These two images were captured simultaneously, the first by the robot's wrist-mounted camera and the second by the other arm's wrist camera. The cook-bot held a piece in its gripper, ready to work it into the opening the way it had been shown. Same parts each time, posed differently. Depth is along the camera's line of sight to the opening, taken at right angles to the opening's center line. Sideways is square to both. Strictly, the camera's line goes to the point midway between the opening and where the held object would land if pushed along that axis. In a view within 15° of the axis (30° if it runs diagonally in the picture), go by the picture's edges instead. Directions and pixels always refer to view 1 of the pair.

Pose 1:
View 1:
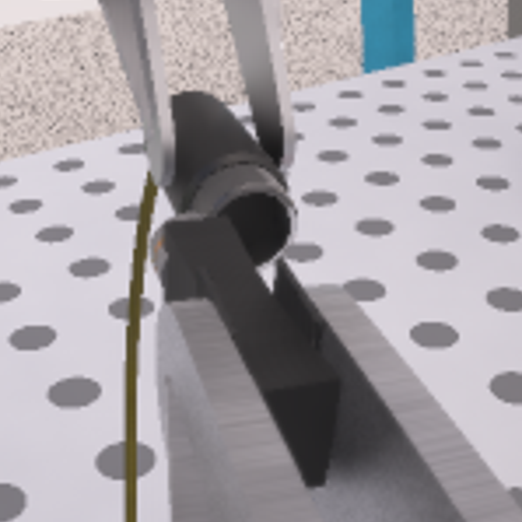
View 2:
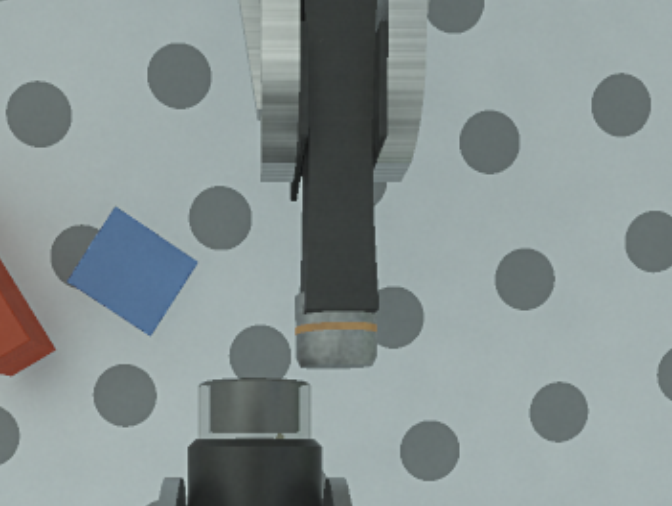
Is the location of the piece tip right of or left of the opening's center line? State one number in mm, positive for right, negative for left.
-10
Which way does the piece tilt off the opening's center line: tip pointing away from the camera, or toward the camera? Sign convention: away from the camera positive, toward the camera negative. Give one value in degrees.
+2
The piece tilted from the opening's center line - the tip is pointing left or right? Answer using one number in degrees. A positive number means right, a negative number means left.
-2

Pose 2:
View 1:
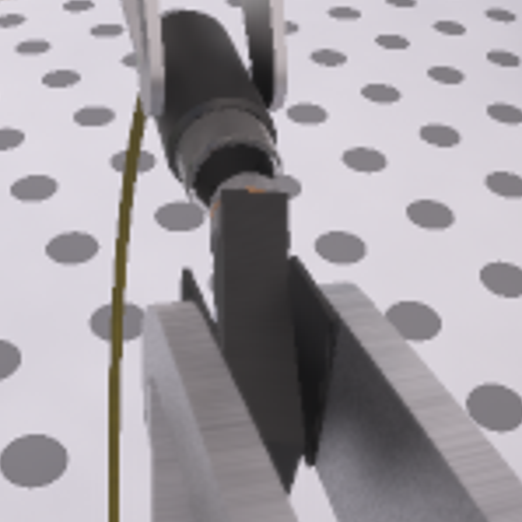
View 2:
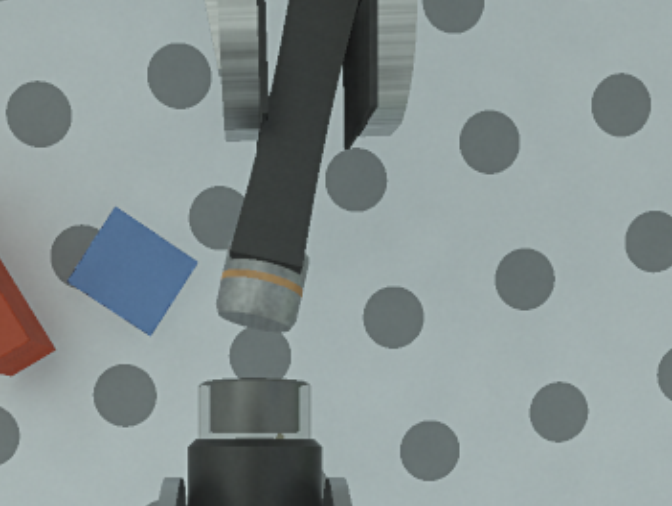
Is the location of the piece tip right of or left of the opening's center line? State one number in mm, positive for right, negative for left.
+1
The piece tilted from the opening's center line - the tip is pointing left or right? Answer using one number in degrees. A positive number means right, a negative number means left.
+11

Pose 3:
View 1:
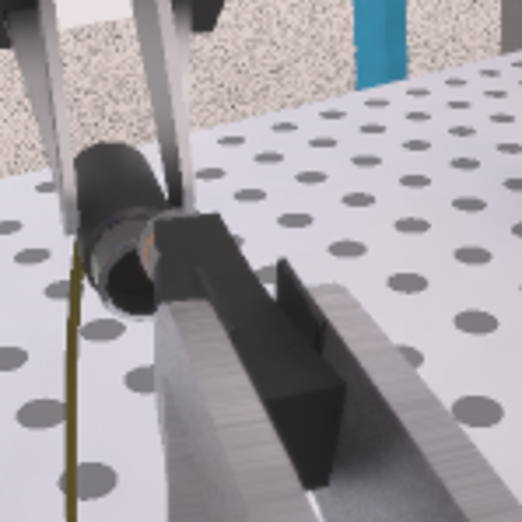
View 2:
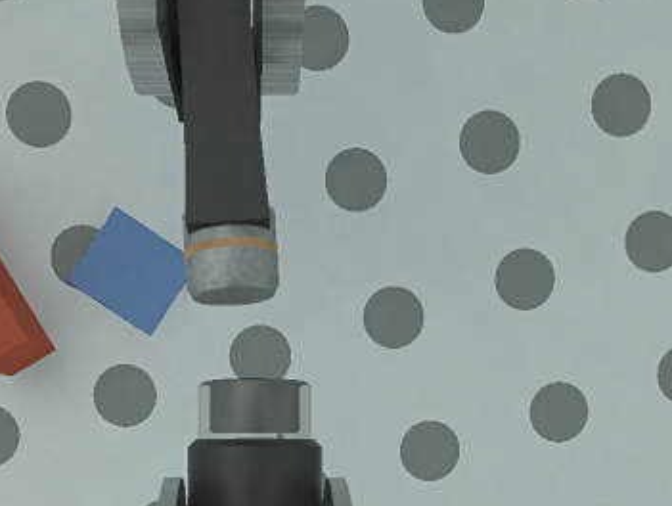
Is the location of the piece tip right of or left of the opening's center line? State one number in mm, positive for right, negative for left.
+7
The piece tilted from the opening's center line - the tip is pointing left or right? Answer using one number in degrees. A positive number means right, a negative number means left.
-4

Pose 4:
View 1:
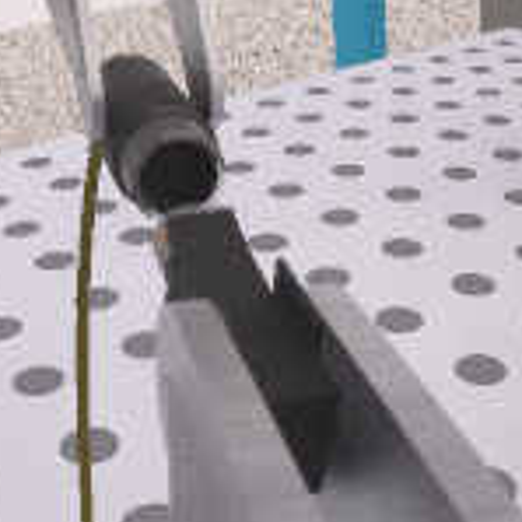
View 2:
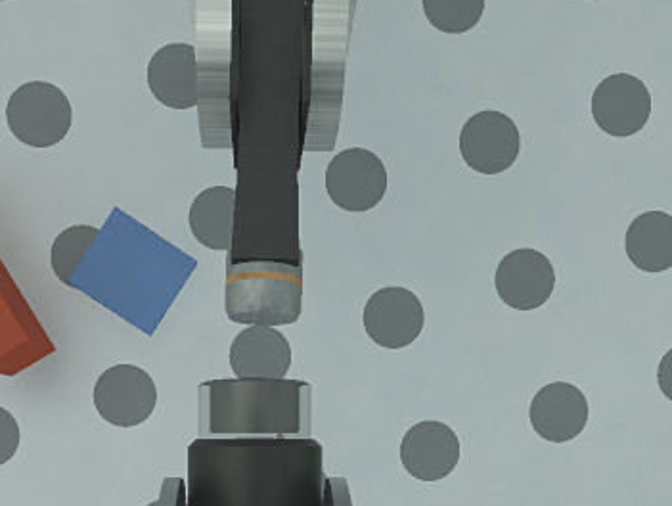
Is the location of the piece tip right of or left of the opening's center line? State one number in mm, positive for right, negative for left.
-1
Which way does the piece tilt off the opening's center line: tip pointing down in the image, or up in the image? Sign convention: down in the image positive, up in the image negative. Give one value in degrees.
-1
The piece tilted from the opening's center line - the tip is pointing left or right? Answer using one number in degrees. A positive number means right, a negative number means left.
+2

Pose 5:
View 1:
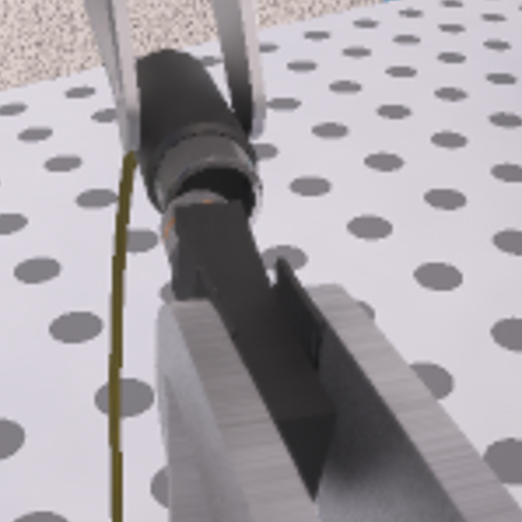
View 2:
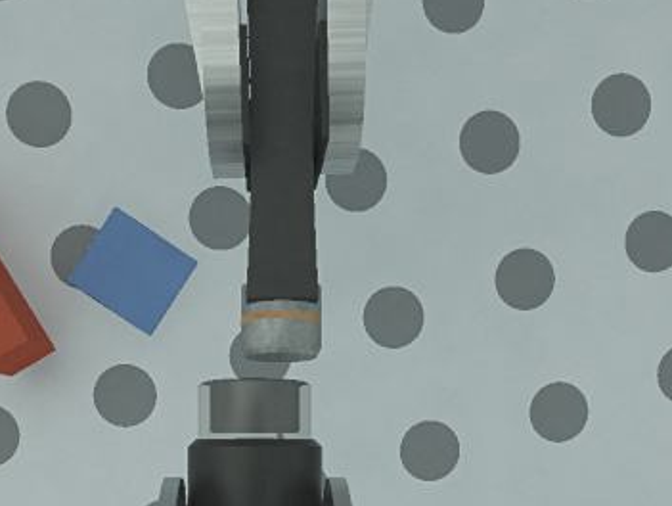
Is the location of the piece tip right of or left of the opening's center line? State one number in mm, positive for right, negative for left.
-4
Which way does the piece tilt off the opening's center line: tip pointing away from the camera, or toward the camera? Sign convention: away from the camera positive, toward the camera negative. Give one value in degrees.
0
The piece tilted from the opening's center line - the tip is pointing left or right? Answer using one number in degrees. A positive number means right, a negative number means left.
0
